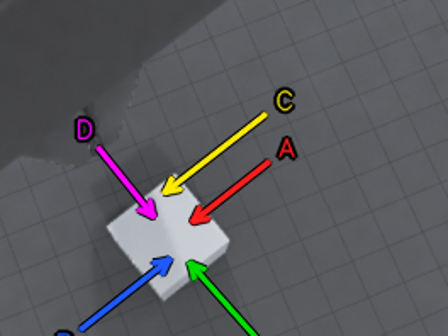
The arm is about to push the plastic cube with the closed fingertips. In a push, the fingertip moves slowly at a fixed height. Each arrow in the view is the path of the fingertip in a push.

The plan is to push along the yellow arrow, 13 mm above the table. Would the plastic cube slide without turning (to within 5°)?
No.
